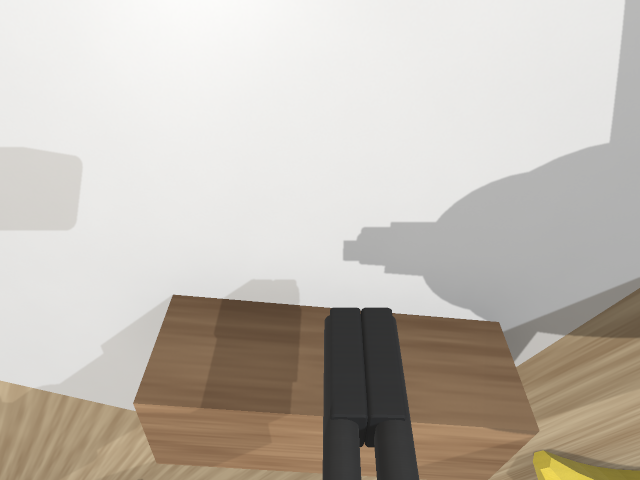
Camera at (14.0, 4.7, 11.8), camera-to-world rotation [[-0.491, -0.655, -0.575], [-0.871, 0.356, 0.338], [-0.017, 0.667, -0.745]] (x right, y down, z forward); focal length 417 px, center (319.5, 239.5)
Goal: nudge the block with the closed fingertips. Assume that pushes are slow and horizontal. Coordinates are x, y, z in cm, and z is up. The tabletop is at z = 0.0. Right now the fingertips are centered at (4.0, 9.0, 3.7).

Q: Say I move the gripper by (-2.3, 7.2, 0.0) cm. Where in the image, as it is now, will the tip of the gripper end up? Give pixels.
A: (223, 406)

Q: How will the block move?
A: It slides, and turns counterclockwise by about 20° (seen from above).
